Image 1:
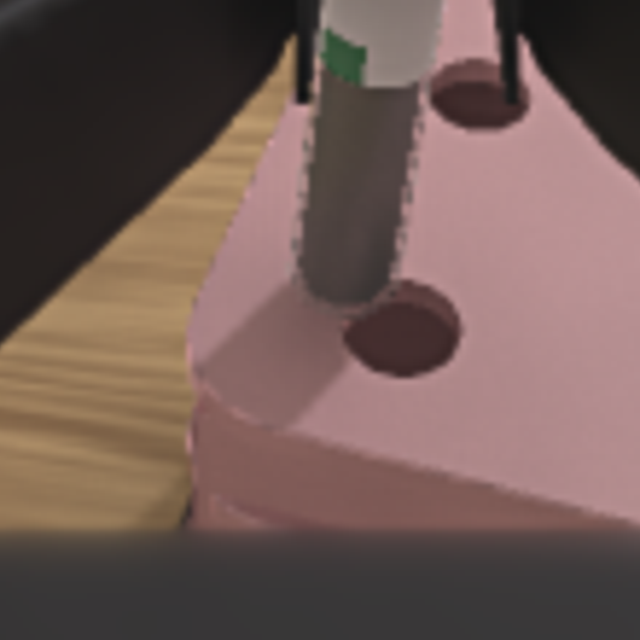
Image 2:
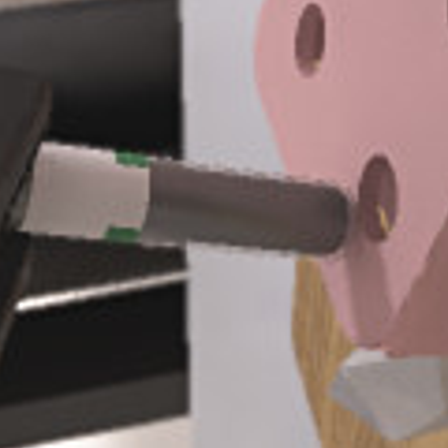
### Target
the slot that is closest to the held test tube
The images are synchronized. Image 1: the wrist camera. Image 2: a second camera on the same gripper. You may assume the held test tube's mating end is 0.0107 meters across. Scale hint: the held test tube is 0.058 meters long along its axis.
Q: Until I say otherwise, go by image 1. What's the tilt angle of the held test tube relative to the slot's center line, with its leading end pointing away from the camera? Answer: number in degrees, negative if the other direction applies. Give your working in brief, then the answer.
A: Leading end at (343,279)
30 mm back along its center line: (377,33)
If it were straight, that would be at (354,40)
The difference has a component of 8.7 px farther from the camera
At about 7.66 px/mm, that's 8.7 / 7.66 = 1.1 mm
Its back end leans asin(1.1 / 30) = 2° that way, so its leading end points closer to the camera
Answer: -2
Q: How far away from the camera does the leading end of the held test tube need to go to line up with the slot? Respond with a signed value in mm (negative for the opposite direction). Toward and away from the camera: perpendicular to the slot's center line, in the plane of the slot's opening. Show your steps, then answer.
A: Image 1: leading end at (343,279), slot at (401,327)
Image 2: leading end at (341,222), slot at (377,198)
Let g be the gap along the axis, d the offset away from image 1's camera, and s the offset to the right in image 1
s ≈ -5.9 mm
In image 1 it looks 3.9 mm out along the axis: 0.65 g + 0.76 d + 0.02 s = 3.9
In image 2 it looks 4.8 mm out along the axis: 0.89 g + 0.39 d - 0.24 s = 4.8
Solving: g = 2.4 mm, d = 3.3 mm
Answer: -3.3
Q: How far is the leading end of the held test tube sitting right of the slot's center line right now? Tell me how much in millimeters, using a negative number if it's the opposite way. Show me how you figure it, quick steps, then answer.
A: Leading end at (343,279), slot at (401,327)
Gap along the axis ≈ 2.4 mm
Pushed straight in, it lands at (342,296)
Its miss has a component of 61.0 px left
Scale that way ≈ 10.42 px/mm
Offset = 61.0 / 10.42 = 5.9 mm
Answer: -5.9
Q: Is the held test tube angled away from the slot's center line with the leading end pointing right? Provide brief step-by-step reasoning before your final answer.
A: Leading end at (343,279)
30 mm back along its center line: (377,33)
If it were straight, that would be at (354,40)
The difference has a component of 22.6 px right
At about 11.33 px/mm, that's 22.6 / 11.33 = 2.0 mm
Its back end leans asin(2.0 / 30) = 4° that way, so its leading end points left
Answer: No
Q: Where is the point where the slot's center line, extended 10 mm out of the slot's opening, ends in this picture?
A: (407,252)
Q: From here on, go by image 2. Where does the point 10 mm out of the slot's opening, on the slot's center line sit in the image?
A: (307,196)
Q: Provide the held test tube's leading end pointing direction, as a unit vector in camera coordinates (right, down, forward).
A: [0.92, 0.18, 0.34]
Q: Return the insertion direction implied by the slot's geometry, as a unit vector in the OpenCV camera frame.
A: [0.93, 0.10, 0.35]
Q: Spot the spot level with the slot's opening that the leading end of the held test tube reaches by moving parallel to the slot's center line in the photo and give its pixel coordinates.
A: (357,222)
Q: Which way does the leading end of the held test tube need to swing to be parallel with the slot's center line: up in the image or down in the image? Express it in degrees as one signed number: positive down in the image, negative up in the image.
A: -4
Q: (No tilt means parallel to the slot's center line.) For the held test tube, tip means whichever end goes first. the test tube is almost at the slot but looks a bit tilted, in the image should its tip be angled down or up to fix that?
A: its tip should be angled up.
